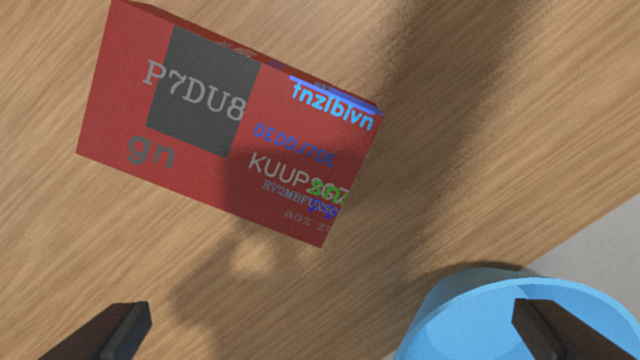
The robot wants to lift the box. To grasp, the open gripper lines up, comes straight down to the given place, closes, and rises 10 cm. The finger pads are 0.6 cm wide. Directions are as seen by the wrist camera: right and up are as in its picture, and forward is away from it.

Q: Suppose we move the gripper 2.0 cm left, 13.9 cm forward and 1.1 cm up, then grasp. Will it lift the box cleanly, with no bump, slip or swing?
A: No.

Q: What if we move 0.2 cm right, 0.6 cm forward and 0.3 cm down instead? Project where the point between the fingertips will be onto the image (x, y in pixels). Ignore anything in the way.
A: [338, 317]

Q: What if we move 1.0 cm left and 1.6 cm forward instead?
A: [287, 290]

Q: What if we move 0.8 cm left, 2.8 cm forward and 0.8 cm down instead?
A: [299, 307]

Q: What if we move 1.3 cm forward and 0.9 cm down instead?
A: [328, 329]
